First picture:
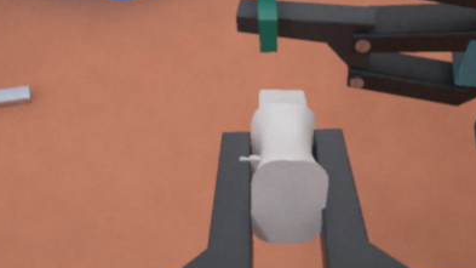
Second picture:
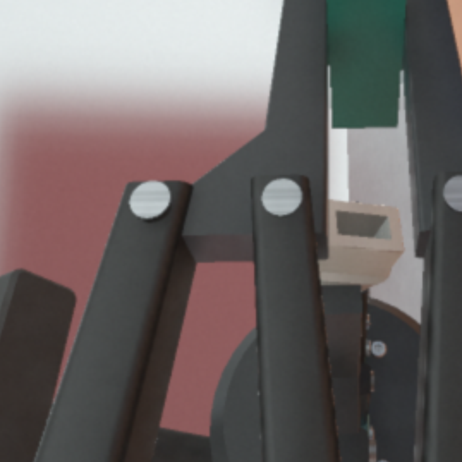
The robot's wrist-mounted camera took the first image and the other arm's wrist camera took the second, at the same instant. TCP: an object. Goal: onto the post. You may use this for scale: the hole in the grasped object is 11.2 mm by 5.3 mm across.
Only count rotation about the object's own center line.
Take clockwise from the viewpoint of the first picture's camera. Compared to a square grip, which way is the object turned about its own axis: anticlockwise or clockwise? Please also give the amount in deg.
clockwise, 4.0°
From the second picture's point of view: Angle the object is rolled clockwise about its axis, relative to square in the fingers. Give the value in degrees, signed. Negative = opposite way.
-4.0
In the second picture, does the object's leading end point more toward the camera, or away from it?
toward
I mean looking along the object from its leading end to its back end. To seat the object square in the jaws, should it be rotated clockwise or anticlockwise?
clockwise
